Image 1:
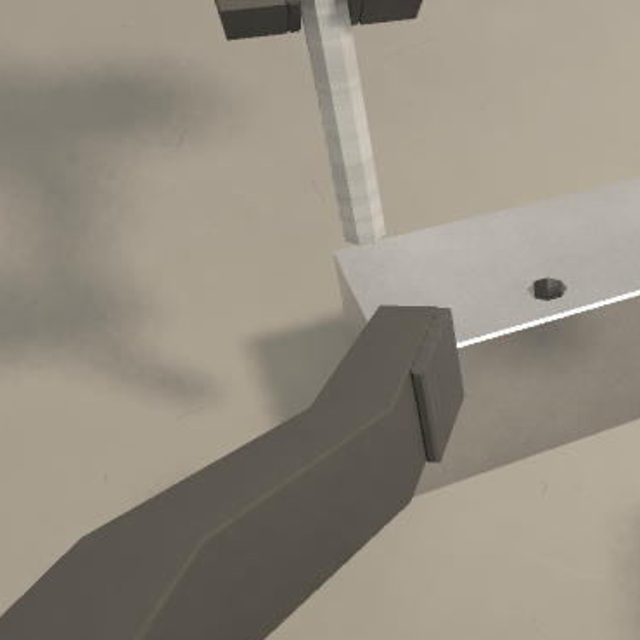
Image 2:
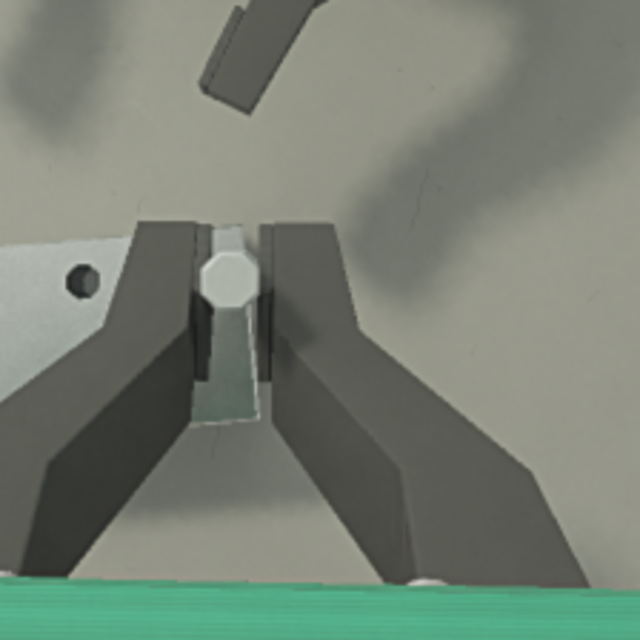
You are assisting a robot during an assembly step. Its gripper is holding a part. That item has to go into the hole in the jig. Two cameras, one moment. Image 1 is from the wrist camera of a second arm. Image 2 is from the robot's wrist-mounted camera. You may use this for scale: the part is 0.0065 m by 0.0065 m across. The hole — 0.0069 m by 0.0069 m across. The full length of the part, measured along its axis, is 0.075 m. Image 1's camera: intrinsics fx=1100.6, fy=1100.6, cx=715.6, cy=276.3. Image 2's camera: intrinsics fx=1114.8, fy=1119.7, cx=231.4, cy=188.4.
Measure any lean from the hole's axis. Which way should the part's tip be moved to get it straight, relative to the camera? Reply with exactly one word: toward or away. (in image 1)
away
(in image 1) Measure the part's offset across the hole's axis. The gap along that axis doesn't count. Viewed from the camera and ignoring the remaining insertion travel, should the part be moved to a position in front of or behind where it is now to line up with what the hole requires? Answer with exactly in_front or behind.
behind
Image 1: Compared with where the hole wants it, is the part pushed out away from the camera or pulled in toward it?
Pulled in
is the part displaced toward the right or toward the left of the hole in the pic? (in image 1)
toward the left
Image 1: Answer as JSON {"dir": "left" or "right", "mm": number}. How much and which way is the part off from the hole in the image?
{"dir": "left", "mm": 30.6}
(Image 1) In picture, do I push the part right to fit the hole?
Yes
